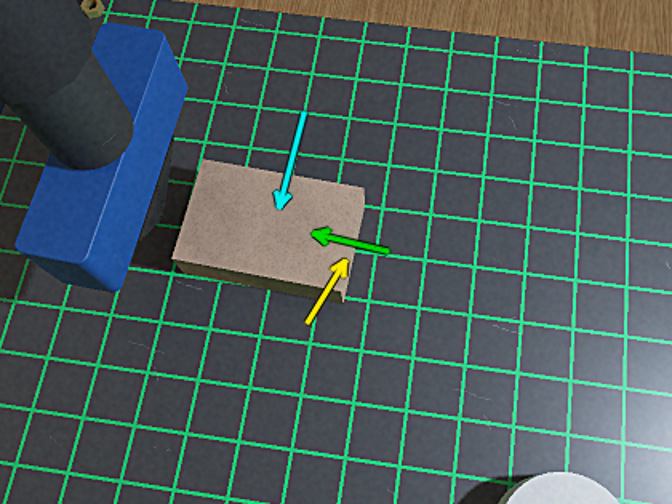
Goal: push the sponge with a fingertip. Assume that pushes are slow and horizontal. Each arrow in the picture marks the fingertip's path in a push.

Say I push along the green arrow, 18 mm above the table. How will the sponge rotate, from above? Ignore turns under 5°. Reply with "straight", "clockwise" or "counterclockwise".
straight
